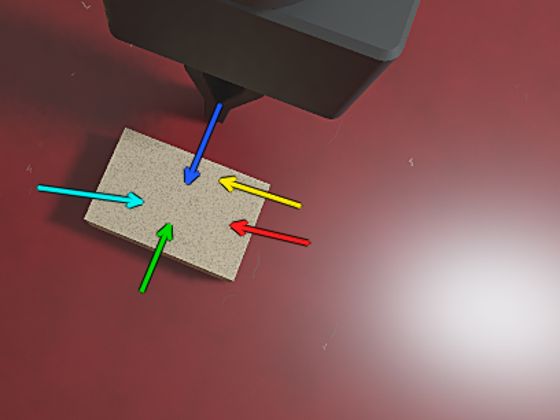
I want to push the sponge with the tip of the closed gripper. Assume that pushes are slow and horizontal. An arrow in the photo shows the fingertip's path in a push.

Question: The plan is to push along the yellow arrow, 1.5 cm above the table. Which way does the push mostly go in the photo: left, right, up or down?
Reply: left

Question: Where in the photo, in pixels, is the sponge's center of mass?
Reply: (177, 205)

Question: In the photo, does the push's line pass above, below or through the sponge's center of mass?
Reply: Above it

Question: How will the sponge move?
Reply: It slides, and turns counterclockwise by about 10° (seen from above).
